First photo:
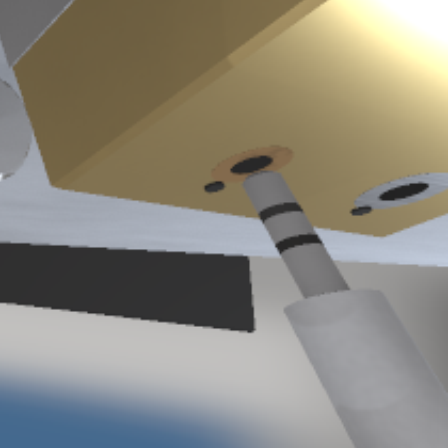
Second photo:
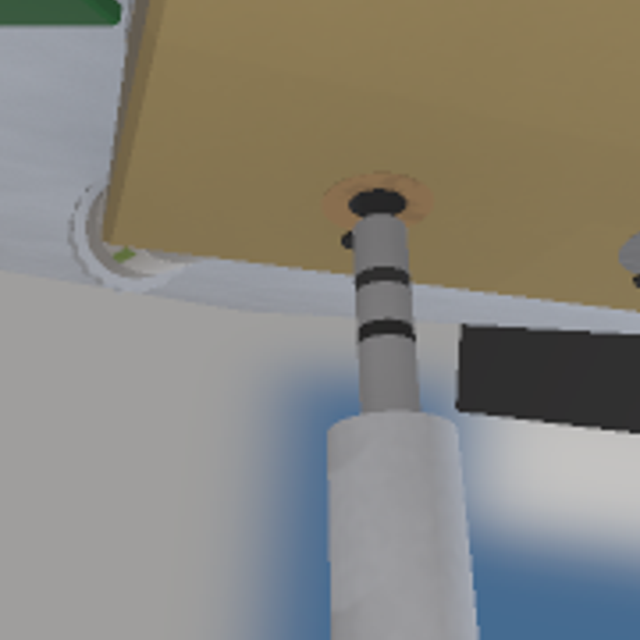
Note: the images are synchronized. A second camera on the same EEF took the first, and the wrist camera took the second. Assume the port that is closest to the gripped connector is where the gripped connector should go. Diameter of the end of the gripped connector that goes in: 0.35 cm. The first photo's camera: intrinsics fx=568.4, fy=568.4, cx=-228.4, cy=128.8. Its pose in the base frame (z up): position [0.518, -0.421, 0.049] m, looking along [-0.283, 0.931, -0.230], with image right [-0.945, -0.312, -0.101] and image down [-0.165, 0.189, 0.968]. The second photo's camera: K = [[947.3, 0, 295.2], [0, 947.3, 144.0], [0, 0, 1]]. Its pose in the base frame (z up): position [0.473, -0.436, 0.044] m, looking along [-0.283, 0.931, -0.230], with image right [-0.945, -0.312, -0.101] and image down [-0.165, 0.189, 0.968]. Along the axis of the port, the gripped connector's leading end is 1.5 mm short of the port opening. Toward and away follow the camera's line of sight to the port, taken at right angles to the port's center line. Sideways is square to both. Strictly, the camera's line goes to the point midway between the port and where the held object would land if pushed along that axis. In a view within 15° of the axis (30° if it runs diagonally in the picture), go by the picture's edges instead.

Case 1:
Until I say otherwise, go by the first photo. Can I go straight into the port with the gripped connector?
Yes. It's lined up and straight, so push it straight in.
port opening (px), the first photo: [251, 165]
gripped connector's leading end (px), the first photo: [259, 176]
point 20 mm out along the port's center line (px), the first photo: [357, 352]
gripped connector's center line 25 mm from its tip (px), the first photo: [406, 432]
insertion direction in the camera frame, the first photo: [0.00, -0.82, 0.58]
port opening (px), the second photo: [377, 204]
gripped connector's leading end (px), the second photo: [379, 222]
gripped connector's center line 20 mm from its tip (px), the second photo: [398, 544]
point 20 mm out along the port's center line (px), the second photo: [396, 515]
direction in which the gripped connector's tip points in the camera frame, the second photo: [0.00, -0.82, 0.58]
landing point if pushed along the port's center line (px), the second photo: [377, 202]
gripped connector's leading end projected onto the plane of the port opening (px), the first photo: [252, 164]

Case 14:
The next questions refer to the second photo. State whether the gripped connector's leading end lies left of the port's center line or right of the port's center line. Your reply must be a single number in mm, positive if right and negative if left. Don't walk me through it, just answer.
0
